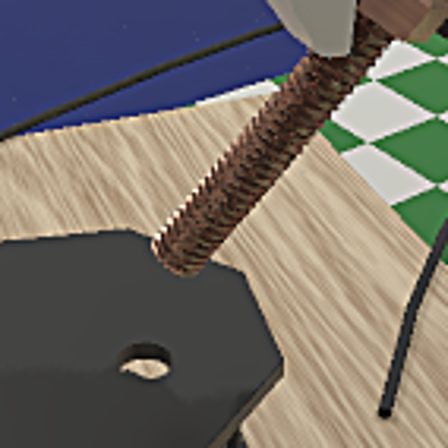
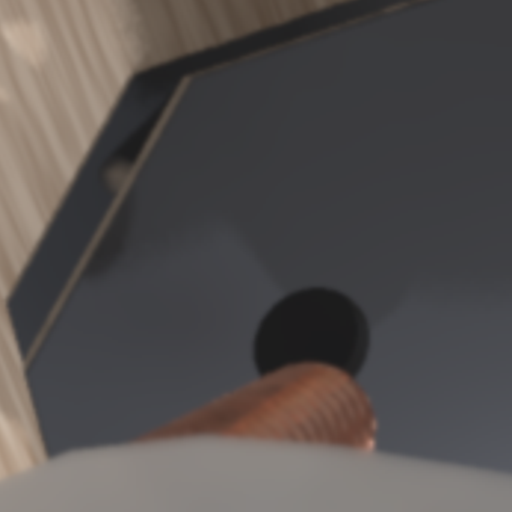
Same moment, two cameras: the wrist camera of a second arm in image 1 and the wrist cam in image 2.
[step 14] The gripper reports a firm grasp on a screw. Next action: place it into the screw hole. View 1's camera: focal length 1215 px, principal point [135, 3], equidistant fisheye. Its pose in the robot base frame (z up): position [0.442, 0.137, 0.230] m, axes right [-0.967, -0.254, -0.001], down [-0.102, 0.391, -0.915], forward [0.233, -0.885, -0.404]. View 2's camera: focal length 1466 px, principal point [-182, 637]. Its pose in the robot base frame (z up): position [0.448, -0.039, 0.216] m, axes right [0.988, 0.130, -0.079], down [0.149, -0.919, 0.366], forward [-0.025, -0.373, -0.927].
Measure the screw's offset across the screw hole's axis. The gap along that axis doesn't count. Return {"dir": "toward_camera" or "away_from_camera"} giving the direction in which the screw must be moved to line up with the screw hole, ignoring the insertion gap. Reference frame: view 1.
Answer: {"dir": "toward_camera"}
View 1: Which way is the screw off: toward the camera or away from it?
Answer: Away from the camera, 1.9 mm.
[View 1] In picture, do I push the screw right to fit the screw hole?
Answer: No
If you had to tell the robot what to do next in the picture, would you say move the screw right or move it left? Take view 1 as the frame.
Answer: I'd say move it left.
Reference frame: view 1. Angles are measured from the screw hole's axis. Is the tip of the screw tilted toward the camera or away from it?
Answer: away
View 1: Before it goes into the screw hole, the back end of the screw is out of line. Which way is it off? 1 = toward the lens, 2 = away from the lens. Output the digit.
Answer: 1
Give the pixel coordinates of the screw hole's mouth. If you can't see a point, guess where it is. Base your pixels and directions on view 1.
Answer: [145, 360]
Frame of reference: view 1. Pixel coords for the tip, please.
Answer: [173, 257]
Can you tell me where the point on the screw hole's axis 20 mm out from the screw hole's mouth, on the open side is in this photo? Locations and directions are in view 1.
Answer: [145, 288]
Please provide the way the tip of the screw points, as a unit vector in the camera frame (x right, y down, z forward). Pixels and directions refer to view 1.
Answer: [-0.54, 0.75, 0.38]
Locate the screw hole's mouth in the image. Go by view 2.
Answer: [311, 345]
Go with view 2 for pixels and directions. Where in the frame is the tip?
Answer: [313, 424]
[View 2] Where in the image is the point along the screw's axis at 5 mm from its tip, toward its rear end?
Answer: [292, 436]
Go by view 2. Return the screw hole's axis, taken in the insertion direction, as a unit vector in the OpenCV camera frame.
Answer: [0.08, -0.37, 0.93]
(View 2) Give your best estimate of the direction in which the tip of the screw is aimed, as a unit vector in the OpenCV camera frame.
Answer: [0.61, -0.32, 0.73]
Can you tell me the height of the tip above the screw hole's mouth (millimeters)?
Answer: 26.9
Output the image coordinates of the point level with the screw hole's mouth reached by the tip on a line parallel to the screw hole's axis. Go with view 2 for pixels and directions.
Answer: [255, 367]
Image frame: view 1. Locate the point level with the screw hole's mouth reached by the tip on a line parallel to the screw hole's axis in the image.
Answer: [171, 355]
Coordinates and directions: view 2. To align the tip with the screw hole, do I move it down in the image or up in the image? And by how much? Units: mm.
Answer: 2.5 mm up
